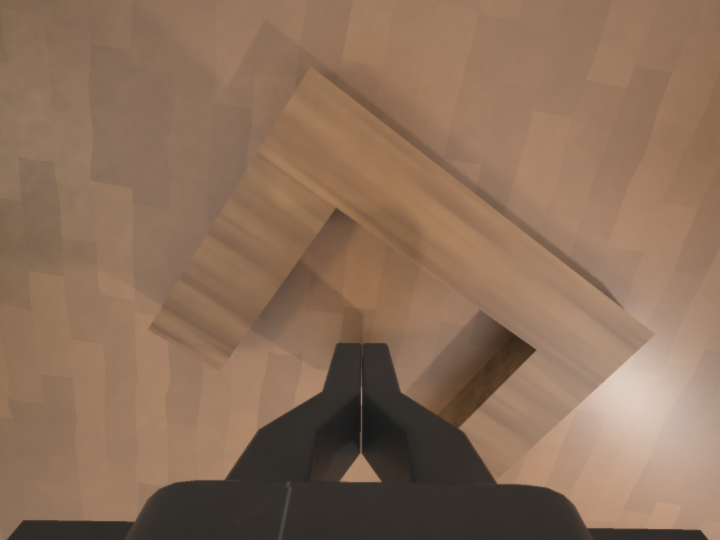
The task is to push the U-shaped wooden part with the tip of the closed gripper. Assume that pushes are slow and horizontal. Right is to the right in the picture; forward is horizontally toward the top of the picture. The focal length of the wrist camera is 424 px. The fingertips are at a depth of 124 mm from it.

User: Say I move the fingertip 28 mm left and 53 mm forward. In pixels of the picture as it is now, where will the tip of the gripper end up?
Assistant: (248, 191)

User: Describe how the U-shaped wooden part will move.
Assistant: It slides, and turns clockwise by about 15° (seen from above).

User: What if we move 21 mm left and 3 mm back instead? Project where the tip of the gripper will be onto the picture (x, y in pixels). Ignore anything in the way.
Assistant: (292, 382)

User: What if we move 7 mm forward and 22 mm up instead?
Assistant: (361, 398)

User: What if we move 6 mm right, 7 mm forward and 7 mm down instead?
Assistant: (380, 339)

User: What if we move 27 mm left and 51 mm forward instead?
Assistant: (256, 200)
